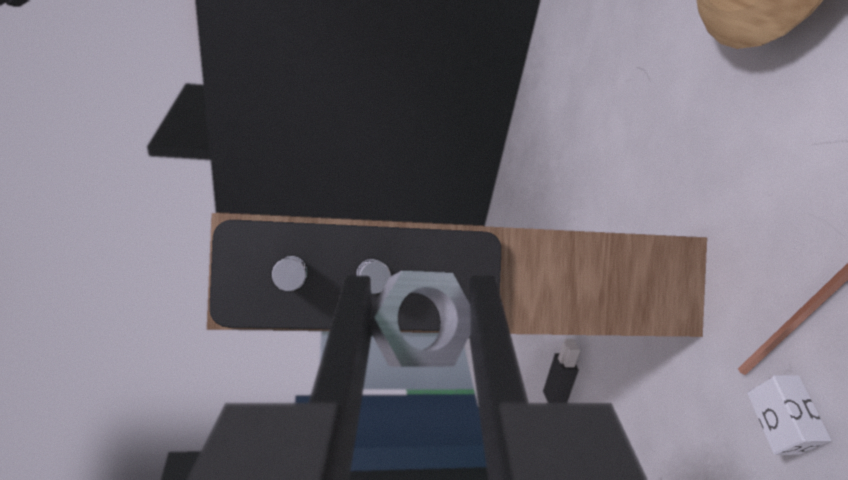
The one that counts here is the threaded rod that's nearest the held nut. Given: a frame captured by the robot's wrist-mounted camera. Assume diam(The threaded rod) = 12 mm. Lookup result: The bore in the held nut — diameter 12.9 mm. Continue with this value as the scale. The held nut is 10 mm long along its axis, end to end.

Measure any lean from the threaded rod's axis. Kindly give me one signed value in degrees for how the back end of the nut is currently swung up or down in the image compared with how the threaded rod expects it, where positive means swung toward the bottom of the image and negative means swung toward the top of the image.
-12°
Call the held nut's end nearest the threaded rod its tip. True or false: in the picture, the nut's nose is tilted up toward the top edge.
False
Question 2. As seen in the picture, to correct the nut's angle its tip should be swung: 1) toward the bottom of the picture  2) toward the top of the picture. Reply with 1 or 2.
2
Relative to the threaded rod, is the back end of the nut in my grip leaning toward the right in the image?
Yes
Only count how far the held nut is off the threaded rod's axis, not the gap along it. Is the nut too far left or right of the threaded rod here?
right
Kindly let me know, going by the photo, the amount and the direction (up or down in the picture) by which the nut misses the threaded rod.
Down, 3.5 mm
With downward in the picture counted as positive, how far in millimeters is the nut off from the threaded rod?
+3.5 mm
